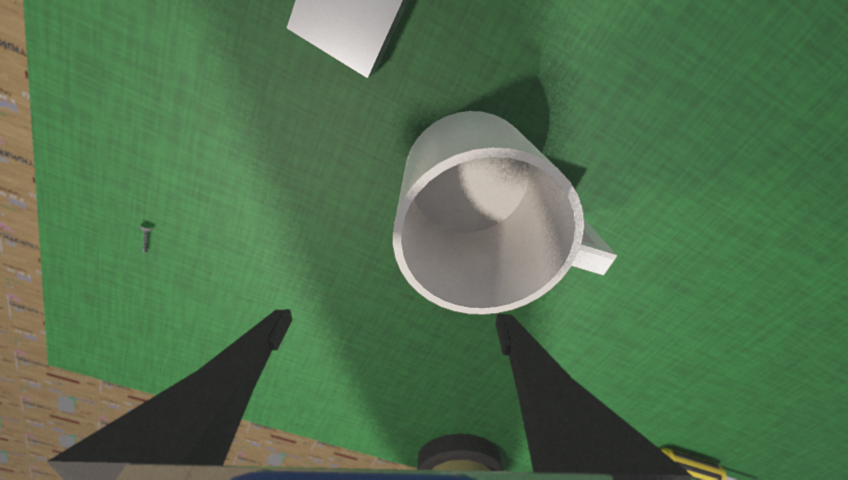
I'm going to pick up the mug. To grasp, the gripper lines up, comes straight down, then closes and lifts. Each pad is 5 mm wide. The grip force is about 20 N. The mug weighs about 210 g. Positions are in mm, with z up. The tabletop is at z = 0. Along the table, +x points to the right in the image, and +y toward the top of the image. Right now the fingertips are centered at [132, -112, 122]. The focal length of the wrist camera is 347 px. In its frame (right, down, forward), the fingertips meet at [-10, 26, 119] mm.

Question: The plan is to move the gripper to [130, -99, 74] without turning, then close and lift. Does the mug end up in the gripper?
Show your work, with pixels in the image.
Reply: Open fingertips: [320, 218] and [476, 222]
Their height above the table: 74 mm
Way in: clear.
The fingers overlap it by 8 mm from their tips.
Width at the pads: 3 mm
Once gripped, the pads press on it head-on.
Weight: about 210 g
Center of mass: [484, 202], 45 mm horizontally from the middle of where it's gripped
The pads can hold that.
Answer: Yes
